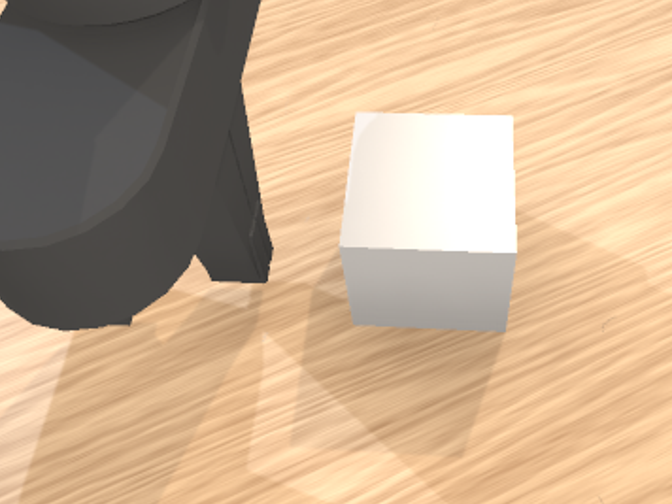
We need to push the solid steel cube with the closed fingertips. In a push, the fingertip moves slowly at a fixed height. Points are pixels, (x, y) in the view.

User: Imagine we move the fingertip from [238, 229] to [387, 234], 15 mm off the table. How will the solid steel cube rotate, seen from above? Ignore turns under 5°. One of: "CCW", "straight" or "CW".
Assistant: straight
